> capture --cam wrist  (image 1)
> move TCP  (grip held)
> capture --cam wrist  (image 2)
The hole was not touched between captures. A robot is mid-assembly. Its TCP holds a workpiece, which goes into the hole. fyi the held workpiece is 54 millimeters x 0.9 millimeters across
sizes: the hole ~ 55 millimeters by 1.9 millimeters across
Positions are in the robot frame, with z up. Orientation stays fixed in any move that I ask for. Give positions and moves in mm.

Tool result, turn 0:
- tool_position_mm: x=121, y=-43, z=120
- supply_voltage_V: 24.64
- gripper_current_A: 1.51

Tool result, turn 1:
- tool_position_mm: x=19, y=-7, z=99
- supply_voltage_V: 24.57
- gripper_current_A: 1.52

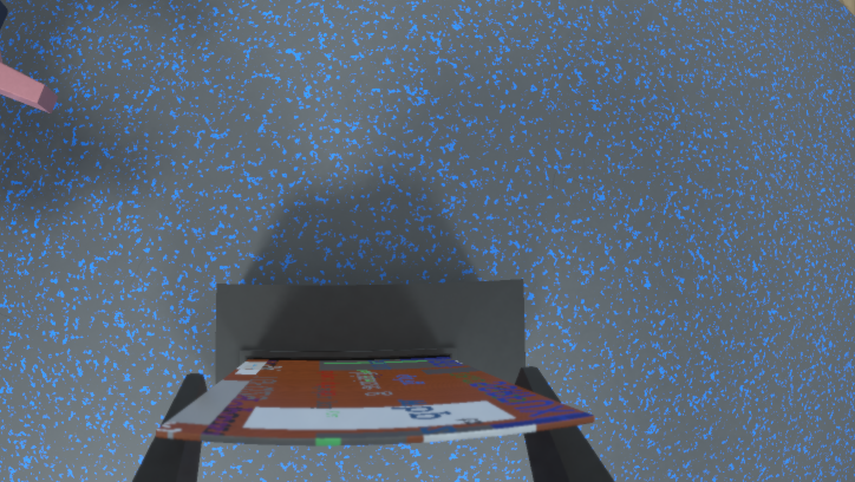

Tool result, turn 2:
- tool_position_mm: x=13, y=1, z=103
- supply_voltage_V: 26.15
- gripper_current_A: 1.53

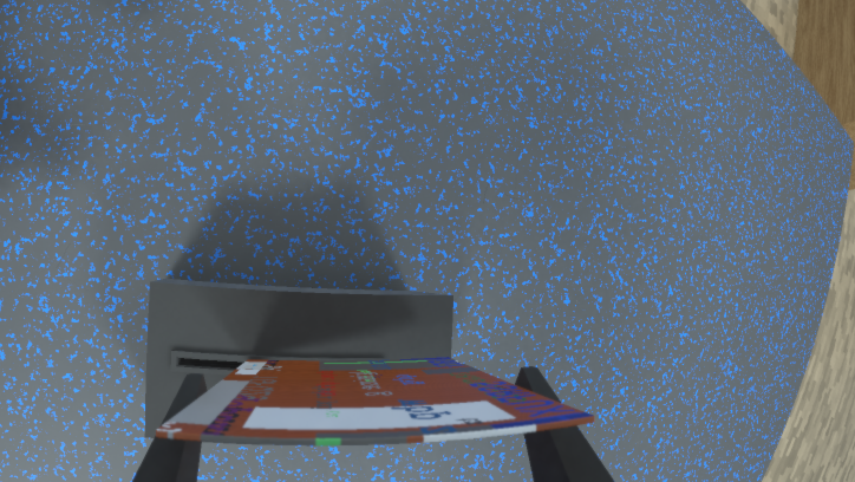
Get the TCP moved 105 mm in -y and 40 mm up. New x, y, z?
x=13, y=-104, z=143
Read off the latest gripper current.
1.53 A
